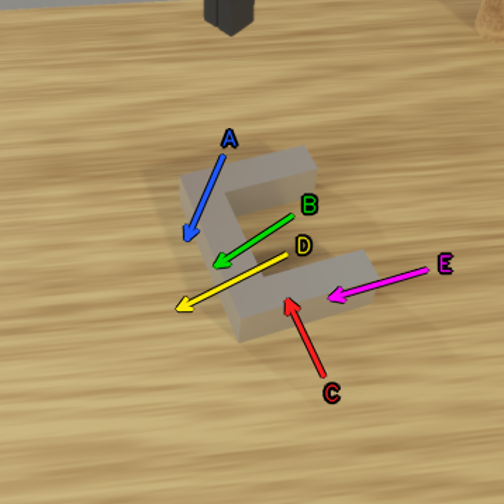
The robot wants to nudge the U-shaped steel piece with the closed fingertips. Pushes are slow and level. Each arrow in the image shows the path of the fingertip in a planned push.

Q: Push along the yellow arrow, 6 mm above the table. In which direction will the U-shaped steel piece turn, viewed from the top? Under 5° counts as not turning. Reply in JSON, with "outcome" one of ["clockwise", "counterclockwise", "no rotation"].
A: {"outcome": "clockwise"}
